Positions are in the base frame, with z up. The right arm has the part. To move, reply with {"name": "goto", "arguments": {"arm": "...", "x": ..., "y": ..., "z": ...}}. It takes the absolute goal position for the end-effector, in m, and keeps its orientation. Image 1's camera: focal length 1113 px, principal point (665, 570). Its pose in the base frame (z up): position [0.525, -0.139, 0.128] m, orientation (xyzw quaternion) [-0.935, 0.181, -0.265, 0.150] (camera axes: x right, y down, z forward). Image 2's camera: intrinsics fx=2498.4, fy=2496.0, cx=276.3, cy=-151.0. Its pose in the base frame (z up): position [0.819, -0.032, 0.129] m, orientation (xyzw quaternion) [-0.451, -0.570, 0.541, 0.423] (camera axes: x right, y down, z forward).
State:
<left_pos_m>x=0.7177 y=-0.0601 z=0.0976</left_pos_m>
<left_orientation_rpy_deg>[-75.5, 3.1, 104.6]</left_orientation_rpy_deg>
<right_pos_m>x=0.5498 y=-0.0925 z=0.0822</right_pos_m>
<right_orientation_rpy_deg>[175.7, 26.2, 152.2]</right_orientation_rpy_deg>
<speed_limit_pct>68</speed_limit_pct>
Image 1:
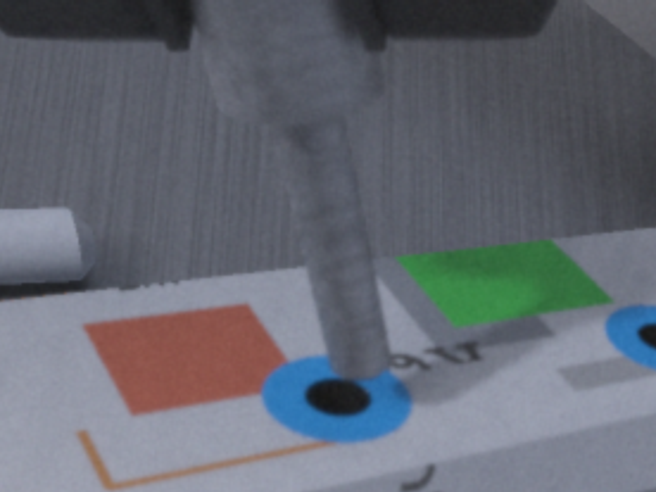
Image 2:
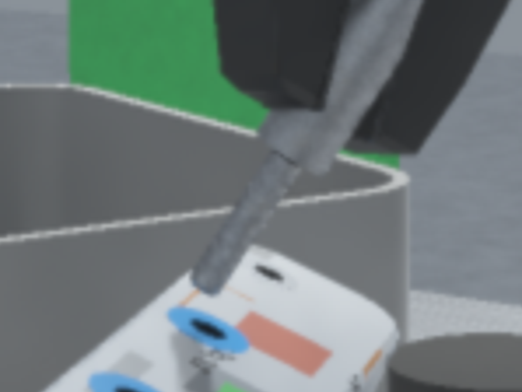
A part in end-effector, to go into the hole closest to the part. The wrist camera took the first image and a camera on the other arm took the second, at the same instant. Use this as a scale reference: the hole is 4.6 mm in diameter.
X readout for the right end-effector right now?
0.5498
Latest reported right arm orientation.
[175.7, 26.2, 152.2]
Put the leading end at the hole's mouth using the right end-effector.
{"name": "goto", "arguments": {"arm": "right", "x": 0.5493, "y": -0.0918, "z": 0.0776}}
